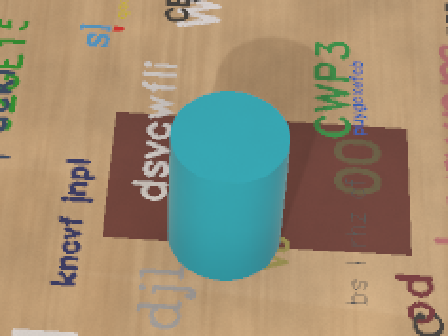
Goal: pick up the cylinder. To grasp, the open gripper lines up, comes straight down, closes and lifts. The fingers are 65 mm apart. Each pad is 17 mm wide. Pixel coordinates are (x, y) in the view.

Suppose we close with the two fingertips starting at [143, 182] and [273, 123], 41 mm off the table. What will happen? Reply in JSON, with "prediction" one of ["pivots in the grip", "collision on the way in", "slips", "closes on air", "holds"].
{"prediction": "holds"}
